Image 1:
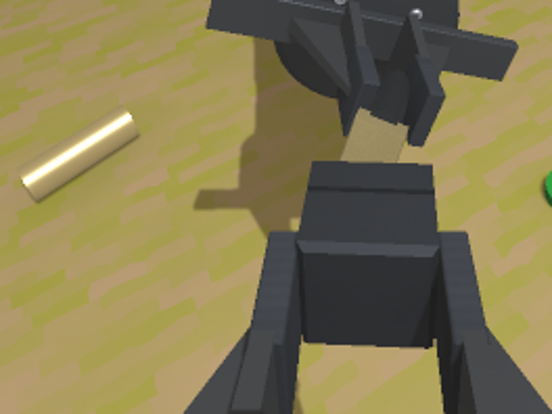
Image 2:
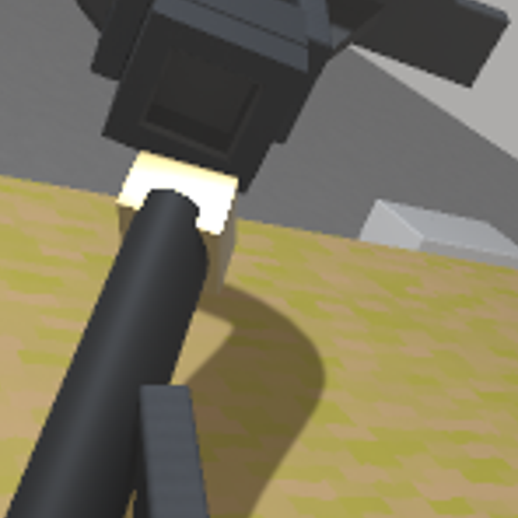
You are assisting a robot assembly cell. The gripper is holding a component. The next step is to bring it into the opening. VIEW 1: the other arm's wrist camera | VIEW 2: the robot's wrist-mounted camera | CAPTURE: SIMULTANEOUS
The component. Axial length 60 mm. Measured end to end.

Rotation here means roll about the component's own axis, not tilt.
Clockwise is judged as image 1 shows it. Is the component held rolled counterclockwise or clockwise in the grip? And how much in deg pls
clockwise, 6°
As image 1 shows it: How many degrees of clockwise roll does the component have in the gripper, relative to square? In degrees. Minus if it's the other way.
+6
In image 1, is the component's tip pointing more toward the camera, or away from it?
toward
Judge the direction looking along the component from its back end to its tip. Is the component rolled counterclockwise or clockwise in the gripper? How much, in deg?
counterclockwise, 6°
